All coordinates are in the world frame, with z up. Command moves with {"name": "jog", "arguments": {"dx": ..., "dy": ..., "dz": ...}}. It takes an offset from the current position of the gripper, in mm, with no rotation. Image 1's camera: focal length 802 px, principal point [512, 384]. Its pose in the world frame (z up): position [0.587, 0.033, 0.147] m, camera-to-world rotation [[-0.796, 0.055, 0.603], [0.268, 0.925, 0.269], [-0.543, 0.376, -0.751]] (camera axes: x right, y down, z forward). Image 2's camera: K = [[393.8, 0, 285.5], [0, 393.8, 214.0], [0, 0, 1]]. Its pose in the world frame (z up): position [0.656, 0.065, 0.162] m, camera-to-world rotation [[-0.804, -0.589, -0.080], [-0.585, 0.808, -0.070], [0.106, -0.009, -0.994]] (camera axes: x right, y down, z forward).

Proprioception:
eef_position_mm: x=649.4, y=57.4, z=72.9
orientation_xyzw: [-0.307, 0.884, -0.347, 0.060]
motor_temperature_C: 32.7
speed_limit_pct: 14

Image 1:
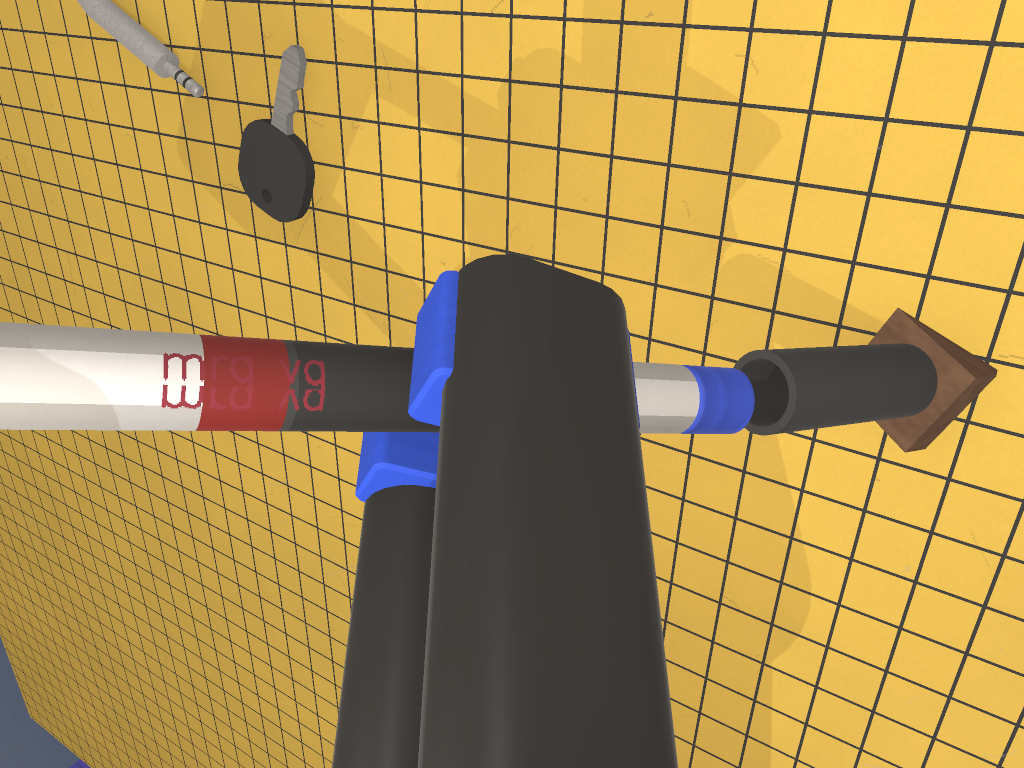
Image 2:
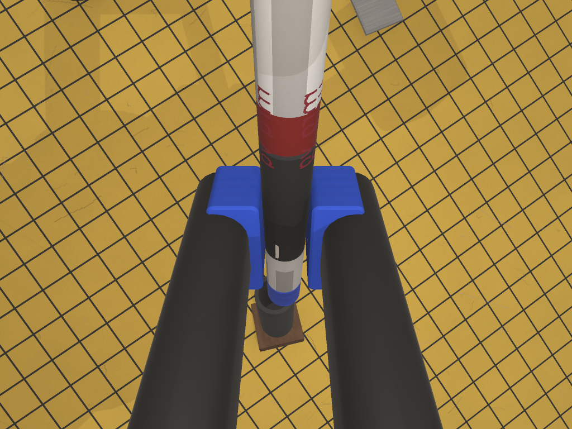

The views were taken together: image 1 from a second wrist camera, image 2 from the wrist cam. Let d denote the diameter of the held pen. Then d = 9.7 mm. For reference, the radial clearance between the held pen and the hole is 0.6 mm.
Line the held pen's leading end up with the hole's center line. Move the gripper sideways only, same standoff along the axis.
{"name": "jog", "arguments": {"dx": 3.7, "dy": -0.2, "dz": -1.6}}
